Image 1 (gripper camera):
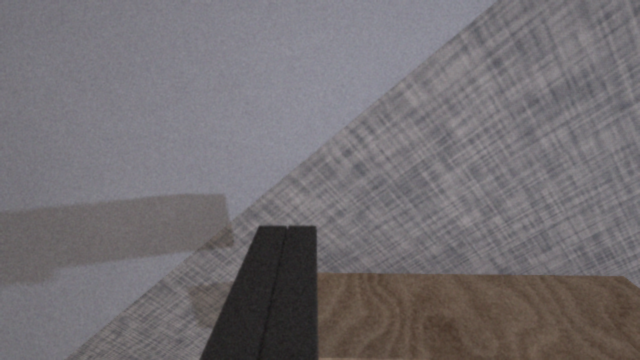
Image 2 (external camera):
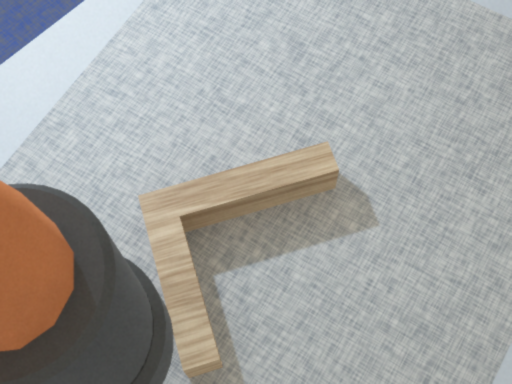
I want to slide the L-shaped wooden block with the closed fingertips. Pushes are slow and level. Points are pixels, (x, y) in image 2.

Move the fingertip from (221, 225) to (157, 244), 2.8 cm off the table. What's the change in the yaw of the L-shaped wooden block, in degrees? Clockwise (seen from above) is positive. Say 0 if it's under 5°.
0
